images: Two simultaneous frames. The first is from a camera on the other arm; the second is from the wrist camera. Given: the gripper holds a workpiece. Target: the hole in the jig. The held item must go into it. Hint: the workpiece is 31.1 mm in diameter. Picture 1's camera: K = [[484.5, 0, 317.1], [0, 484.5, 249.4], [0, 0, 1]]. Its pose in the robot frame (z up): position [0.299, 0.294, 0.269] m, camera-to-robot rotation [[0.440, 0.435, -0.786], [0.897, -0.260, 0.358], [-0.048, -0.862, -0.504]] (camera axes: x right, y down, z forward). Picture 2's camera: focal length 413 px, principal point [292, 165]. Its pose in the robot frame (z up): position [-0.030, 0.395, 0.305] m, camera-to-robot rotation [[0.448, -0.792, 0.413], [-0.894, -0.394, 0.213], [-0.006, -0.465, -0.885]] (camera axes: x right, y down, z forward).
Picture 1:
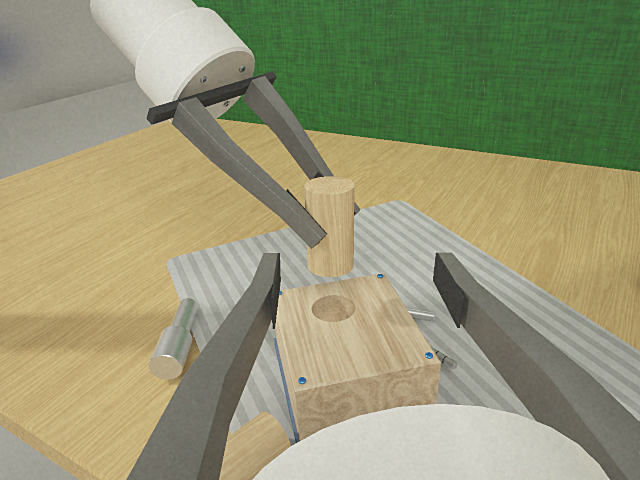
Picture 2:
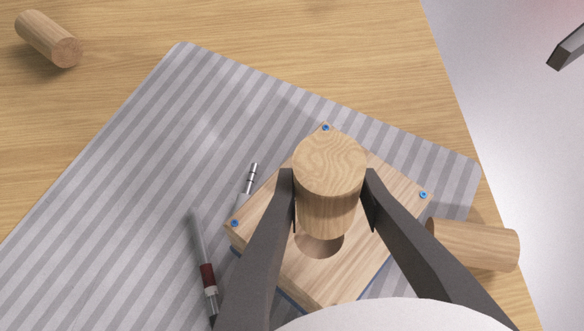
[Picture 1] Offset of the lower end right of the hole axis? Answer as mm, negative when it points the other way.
-0.9
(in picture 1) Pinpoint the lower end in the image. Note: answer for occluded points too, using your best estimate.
[330, 265]
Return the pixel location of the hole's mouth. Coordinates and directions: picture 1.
[333, 308]
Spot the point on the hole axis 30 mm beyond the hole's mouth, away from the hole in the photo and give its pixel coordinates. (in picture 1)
[332, 272]
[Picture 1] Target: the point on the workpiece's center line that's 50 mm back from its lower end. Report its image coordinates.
[329, 196]
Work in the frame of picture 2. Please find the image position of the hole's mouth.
[319, 234]
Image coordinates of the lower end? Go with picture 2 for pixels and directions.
[325, 212]
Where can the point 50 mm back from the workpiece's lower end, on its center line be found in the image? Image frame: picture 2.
[328, 169]
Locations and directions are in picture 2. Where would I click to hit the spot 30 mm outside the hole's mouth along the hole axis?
[321, 216]
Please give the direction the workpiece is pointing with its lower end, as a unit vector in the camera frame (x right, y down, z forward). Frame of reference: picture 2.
[0.05, 0.46, 0.89]
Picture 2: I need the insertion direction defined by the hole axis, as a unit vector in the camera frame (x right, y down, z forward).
[0.01, 0.47, 0.89]
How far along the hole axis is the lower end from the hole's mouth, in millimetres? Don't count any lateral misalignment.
37.1 mm
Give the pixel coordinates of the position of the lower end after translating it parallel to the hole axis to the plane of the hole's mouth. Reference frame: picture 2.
[321, 233]
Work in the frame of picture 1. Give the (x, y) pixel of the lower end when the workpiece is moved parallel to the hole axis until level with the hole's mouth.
[332, 309]
